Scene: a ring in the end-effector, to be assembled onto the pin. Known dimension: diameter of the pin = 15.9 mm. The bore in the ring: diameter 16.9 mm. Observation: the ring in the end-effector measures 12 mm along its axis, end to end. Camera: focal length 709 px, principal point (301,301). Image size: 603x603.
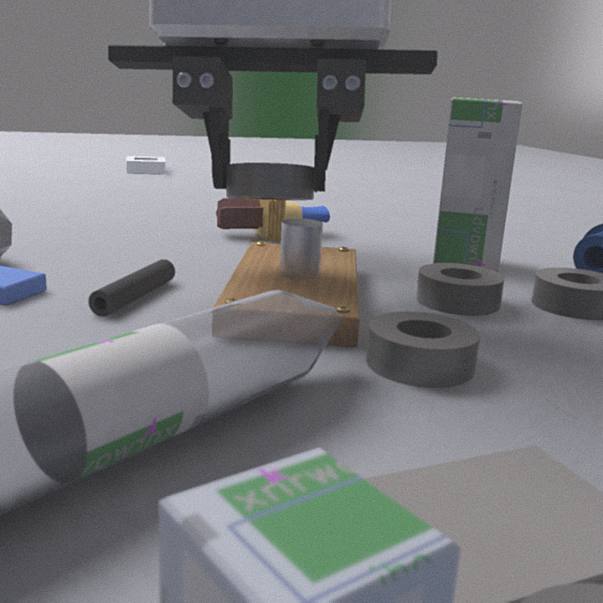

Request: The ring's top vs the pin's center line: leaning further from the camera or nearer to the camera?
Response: further
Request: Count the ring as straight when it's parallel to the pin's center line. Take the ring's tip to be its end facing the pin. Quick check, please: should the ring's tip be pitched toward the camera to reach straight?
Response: No
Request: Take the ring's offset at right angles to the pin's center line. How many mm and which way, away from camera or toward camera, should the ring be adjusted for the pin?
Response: 6 mm toward the camera.
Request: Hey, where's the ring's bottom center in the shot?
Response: (270,198)
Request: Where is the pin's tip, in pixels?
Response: (302,222)
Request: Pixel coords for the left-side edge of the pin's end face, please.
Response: (281,221)
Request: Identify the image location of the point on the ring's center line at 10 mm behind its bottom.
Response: (270,172)
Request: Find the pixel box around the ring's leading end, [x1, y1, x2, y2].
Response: [226, 196, 313, 200]
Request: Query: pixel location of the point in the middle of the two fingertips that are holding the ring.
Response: (270,190)
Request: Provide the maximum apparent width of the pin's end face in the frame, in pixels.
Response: 41 px
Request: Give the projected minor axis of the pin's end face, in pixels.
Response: 8 px
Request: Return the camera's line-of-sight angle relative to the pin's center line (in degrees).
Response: 78.8°
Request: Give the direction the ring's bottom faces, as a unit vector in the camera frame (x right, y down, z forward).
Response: [-0.03, 0.99, 0.10]
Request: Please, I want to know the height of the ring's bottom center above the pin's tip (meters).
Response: 0.008 m
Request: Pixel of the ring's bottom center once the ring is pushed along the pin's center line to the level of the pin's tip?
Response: (269,218)
